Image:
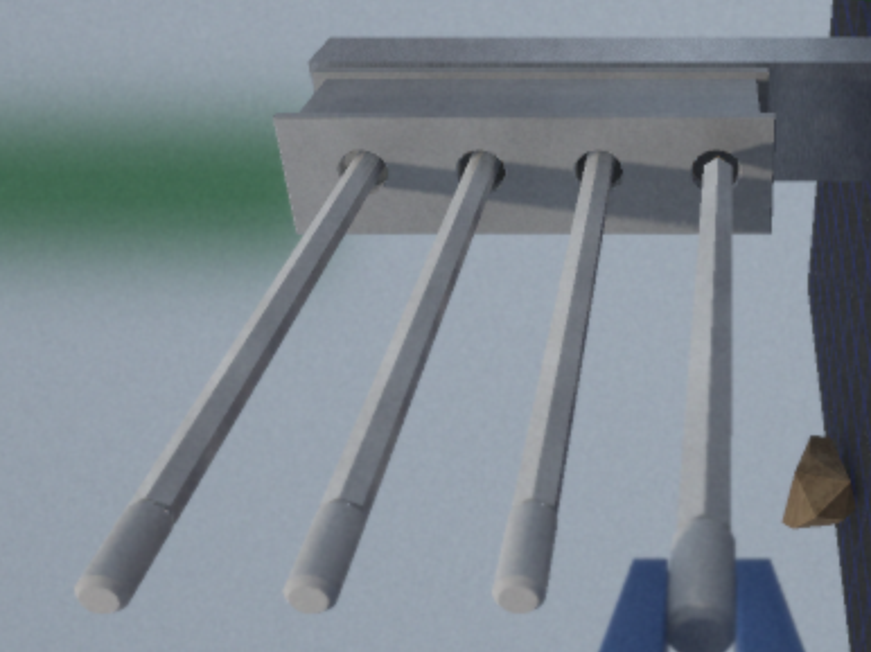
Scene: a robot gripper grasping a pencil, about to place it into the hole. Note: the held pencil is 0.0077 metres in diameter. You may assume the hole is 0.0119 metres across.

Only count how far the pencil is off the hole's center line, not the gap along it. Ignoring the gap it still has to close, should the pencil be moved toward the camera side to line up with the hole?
No

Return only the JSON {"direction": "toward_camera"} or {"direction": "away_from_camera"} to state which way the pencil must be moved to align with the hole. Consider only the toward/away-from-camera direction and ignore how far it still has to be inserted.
{"direction": "away_from_camera"}

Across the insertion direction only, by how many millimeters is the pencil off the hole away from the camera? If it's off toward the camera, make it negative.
-4.2 mm

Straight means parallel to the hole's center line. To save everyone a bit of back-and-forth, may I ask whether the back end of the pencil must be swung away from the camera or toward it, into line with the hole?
Away
